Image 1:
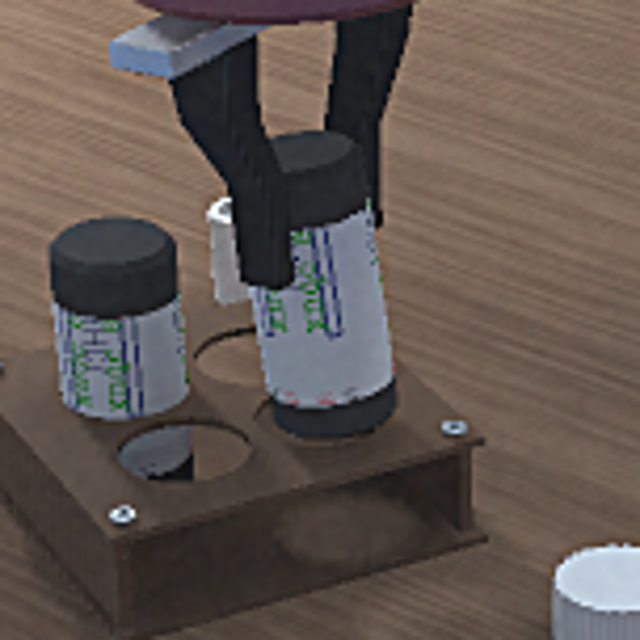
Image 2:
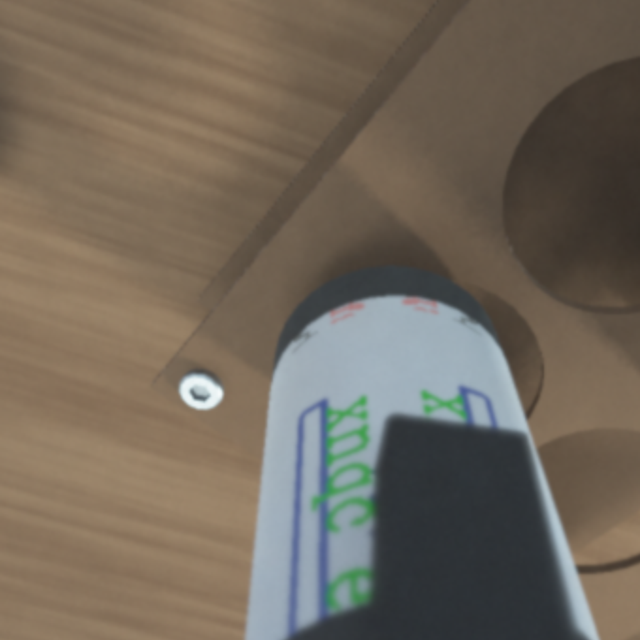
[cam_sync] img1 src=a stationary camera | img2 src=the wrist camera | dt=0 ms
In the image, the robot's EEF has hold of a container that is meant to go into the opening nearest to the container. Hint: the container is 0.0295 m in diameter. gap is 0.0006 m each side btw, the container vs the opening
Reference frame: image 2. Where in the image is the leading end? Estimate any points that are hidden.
(386, 360)
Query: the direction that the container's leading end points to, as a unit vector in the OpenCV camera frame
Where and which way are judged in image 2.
[-0.07, -0.62, 0.78]
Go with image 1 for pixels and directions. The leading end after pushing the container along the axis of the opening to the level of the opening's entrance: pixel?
(337, 427)
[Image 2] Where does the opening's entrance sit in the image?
(432, 379)
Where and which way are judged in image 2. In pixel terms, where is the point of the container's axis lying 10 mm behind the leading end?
(391, 405)
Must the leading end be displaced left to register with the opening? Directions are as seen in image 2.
No
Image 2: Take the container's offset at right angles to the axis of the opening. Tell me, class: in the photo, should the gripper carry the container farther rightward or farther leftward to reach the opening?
It should carry it farther rightward.
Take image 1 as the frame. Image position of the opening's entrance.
(320, 414)
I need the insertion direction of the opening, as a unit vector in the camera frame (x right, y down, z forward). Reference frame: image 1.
[-0.01, 0.81, 0.58]
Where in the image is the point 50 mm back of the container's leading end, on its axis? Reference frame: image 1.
(304, 213)
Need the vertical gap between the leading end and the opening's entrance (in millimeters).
2.8 mm
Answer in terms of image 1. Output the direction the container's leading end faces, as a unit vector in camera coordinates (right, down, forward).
[0.10, 0.84, 0.53]
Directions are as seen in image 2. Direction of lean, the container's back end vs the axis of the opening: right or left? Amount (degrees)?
Right, 7 degrees
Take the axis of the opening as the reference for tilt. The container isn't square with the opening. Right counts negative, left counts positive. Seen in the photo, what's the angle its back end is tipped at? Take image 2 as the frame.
-7°
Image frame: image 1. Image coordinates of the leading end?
(336, 416)
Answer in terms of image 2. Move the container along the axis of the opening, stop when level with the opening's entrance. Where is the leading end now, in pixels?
(388, 349)
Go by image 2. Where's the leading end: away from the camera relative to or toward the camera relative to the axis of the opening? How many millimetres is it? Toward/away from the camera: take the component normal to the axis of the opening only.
Toward, 4.4 mm
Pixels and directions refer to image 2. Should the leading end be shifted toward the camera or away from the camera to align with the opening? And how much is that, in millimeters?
Away, 4.4 mm
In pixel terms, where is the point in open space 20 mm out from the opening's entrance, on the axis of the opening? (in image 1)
(316, 337)
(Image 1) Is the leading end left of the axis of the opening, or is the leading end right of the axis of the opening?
Right
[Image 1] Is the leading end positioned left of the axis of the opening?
No
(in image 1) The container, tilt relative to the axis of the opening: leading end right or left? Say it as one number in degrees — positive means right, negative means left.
6
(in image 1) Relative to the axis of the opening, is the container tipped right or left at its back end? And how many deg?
Left, 6 degrees
